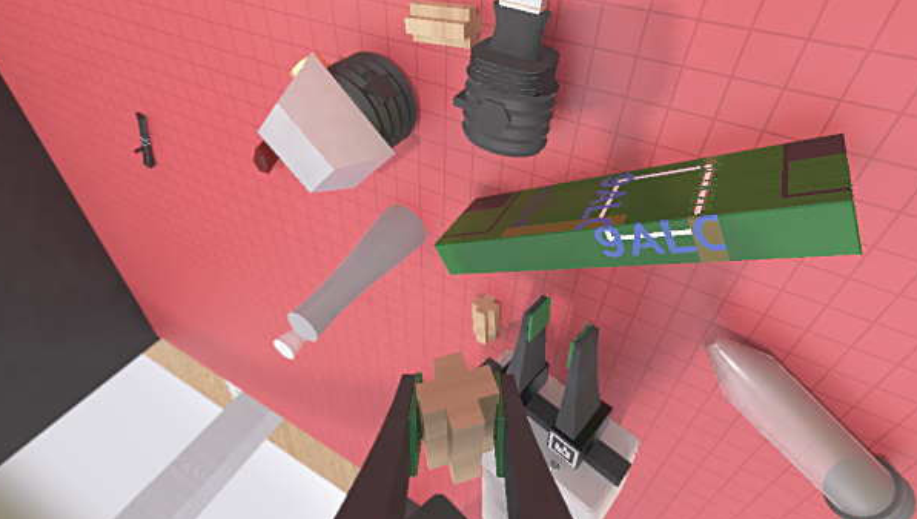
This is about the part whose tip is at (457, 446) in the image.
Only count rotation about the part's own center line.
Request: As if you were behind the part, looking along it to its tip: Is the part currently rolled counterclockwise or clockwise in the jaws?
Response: Counterclockwise
